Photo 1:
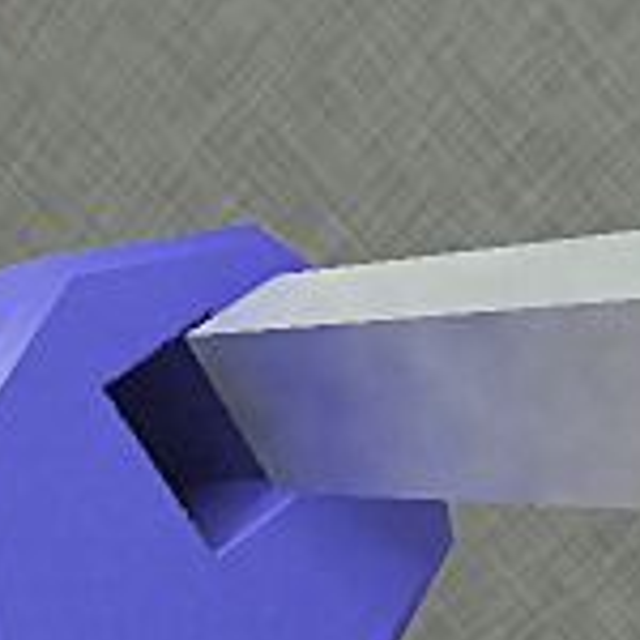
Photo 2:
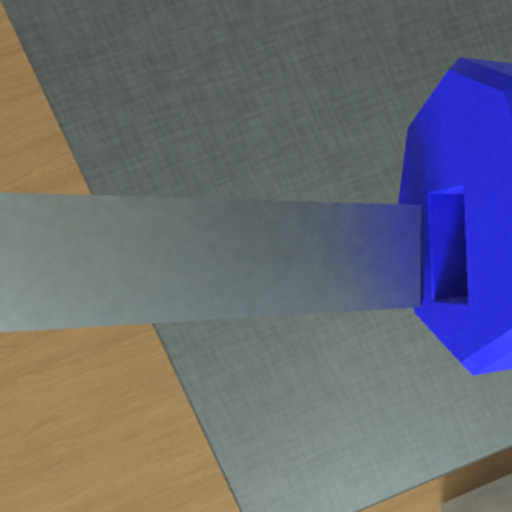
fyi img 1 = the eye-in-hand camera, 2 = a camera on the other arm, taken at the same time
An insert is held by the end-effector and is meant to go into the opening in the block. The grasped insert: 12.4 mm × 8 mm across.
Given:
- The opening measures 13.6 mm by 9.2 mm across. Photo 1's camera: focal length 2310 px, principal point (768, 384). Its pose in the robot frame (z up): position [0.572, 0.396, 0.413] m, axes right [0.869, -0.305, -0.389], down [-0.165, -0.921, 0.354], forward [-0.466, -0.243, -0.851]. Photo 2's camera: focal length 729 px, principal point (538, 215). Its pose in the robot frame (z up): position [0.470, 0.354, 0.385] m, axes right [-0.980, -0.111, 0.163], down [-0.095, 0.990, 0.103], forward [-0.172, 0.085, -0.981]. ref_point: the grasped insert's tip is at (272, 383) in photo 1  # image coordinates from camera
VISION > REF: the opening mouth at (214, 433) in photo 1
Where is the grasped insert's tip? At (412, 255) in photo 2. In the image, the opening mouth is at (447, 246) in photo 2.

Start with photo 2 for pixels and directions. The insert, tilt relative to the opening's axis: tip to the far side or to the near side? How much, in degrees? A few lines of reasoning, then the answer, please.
If it were straight, the insert would be seen about 66° from end-on
It's seen about 64° from end-on
Its tail end leans 66 - 64 = 2° to the near side, so its tip points to the far side
=> Far side, 2°
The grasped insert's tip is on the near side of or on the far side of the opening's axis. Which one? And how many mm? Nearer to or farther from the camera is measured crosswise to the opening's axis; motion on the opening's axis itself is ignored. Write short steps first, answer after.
Photo 2: tip at (412, 255), opening at (447, 246)
Photo 1: tip at (272, 383), opening at (214, 433)
Let g be the gap along the axis, d the offset away from photo 2's camera, and s the offset downward in photo 2
s ≈ 0.9 mm
In photo 2 it looks 4.4 mm out along the axis: 0.89 g + 0.45 d = 4.4
In photo 1 it looks 4.1 mm out along the axis: 0.4 g + 0.79 d - 0.45 s = 4.1
Solving: g = 2.8 mm, d = 4.3 mm
=> Far side, 4.3 mm
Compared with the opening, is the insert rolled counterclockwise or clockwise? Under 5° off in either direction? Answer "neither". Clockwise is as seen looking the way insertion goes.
neither
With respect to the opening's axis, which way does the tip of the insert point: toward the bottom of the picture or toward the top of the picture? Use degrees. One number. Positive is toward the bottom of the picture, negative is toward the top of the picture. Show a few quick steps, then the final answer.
Tip at (412, 255)
30 mm back along its center line: (143, 258)
If it were straight, that would be at (143, 269)
The difference has a component of 10.3 px toward the top of the picture
At about 9.76 px/mm, that's 10.3 / 9.76 = 1.1 mm
Its tail end leans asin(1.1 / 30) = 2° that way, so its tip points toward the bottom of the picture
=> 2
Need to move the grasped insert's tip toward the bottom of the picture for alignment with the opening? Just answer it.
No
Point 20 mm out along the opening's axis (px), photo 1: (349, 419)
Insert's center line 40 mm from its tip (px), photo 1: (594, 371)
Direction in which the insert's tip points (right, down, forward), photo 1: [-0.61, 0.02, 0.79]
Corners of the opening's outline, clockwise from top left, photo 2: (428, 193), (462, 188), (467, 303), (432, 299)
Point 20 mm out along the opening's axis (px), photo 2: (280, 253)
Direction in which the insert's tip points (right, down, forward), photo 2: [0.82, 0.02, 0.58]
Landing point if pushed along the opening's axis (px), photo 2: (431, 254)
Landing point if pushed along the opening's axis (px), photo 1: (255, 386)
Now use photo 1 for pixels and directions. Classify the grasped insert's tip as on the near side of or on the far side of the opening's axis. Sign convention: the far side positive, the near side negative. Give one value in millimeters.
3.4
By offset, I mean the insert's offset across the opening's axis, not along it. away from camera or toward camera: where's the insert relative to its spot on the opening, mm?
away from camera, 3.4 mm
